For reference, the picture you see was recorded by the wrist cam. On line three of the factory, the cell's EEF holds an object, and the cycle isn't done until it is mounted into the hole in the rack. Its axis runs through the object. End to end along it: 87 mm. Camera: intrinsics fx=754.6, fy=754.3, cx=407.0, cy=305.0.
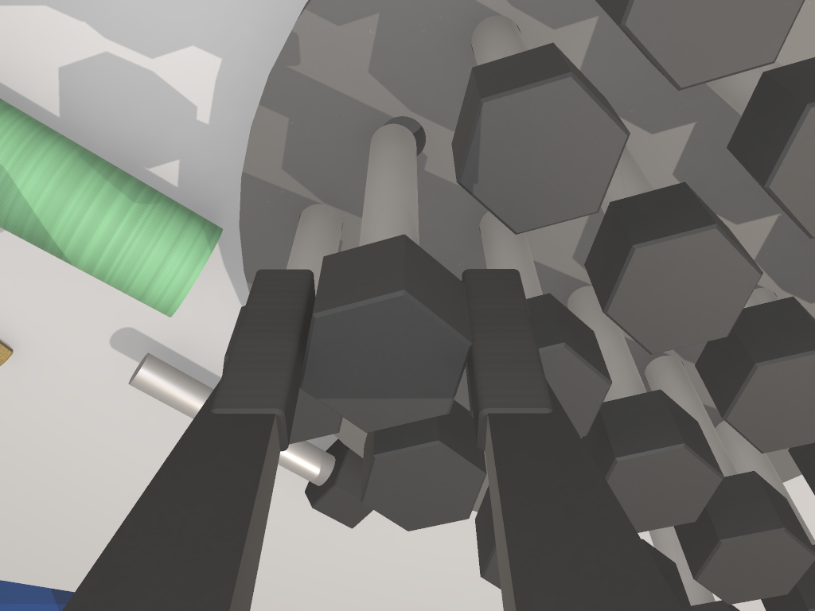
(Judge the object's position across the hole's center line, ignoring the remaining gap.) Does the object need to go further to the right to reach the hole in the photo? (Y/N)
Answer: Y
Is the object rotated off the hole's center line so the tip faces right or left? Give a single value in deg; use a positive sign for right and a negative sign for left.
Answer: 0
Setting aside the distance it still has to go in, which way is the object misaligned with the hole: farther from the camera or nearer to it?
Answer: Farther
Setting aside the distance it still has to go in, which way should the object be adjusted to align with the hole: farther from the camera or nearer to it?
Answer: Nearer
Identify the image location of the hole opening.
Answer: [402, 139]
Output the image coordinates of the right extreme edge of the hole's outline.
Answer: [425, 139]
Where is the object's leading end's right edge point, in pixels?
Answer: [416, 146]
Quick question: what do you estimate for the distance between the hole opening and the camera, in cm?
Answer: 18.7 cm
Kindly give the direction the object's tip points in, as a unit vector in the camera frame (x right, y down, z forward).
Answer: [0.00, -0.54, 0.84]
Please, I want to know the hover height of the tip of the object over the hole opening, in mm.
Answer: 2.9 mm
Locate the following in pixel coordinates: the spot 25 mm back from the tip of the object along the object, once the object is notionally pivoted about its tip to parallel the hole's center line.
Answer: [391, 189]
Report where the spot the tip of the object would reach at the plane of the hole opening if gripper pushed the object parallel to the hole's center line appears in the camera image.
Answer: [393, 141]
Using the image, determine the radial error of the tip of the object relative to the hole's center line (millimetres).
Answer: 2.2 mm
